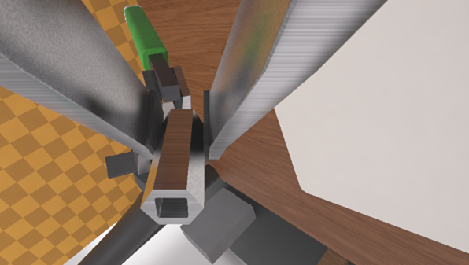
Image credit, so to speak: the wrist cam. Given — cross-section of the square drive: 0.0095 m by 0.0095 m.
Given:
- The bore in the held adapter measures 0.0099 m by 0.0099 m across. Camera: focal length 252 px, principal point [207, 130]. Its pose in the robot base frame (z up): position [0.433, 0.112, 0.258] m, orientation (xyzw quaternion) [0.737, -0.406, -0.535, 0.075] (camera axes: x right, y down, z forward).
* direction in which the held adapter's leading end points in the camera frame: [0.00, -0.59, 0.81]
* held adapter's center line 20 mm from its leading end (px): [179, 153]
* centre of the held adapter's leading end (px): [183, 124]
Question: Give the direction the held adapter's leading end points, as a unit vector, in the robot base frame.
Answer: [-0.38, 0.65, -0.66]
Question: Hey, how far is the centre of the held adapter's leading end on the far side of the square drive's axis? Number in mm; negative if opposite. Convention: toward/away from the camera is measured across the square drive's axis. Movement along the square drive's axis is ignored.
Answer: -0.8
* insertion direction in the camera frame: [-0.34, -0.61, 0.72]
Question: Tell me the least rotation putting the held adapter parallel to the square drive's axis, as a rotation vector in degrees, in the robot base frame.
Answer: [19, 4, -7]
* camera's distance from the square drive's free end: 13.9 cm
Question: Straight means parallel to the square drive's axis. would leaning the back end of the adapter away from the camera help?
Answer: yes
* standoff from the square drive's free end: 28.4 mm
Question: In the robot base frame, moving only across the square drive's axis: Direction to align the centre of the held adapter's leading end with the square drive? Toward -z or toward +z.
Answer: -z
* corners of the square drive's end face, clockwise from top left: [161, 87], [179, 84], [180, 99], [163, 102]
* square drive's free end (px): [171, 93]
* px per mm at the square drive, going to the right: 1.9
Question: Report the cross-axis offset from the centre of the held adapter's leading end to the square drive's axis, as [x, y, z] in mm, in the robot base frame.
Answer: [-0.4, -0.7, -1.3]
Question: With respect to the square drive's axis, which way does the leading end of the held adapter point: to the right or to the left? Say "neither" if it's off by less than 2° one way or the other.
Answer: right
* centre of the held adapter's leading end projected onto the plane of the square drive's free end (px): [168, 93]
